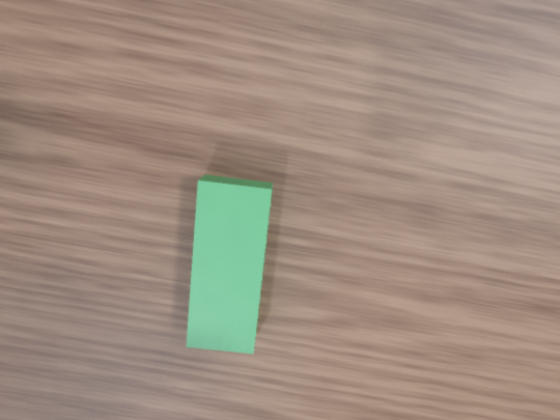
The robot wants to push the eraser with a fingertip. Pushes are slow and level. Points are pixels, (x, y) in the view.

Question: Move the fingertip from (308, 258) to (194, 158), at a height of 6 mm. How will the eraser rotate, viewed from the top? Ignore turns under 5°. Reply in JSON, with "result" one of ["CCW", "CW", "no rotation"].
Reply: {"result": "CCW"}
